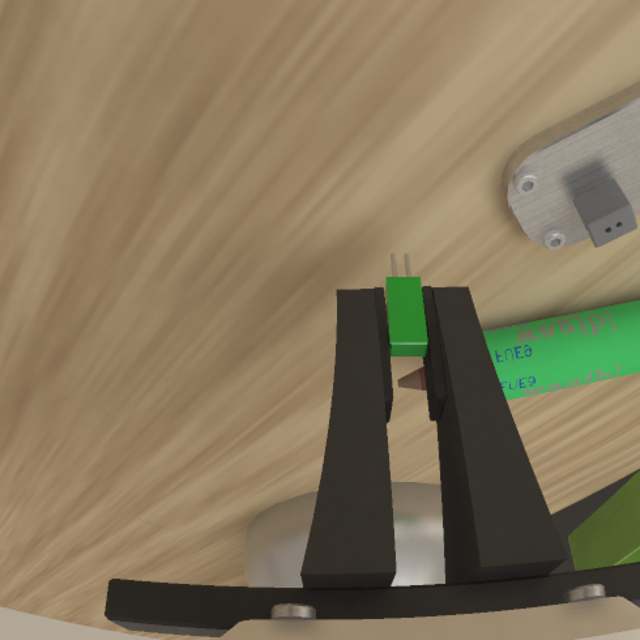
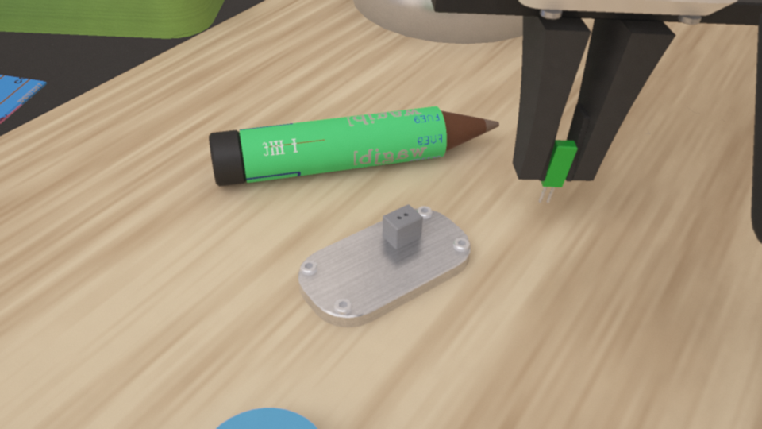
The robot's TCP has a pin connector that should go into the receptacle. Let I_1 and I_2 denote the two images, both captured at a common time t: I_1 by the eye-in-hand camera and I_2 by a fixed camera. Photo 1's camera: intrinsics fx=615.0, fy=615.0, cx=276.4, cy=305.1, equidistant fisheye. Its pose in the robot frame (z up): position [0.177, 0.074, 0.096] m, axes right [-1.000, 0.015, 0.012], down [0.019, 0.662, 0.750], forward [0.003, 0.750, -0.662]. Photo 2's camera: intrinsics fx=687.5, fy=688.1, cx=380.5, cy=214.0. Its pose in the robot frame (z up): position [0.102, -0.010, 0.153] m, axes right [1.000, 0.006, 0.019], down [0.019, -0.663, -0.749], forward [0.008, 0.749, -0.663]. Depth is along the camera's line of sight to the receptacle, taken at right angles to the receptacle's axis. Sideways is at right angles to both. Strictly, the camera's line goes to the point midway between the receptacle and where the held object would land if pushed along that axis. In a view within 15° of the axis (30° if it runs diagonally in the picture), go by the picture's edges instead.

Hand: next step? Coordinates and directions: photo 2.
Tilt the pin connector's tail end 6° to the left, pivoting on its leading end. Turn it 32° anticlockwise, as seen from its tail end. Move the pin connector 42.0 mm to the left and 14.4 mm nearer to the camera. Then slide it straight in.
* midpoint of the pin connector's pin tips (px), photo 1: (399, 255)
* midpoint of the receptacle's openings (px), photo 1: (613, 227)
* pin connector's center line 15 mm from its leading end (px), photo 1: (405, 314)
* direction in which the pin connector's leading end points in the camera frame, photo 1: [0.08, -0.72, 0.69]
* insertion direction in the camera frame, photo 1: [-0.01, -0.75, 0.66]
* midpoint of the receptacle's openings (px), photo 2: (402, 215)
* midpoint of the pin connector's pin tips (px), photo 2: (544, 201)
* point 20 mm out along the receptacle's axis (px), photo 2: (405, 163)
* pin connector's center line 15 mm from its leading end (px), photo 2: (557, 164)
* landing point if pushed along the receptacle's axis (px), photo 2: (543, 205)
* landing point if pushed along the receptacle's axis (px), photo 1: (398, 250)

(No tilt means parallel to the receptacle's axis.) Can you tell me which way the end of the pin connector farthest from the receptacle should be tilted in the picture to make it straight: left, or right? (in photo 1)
Right
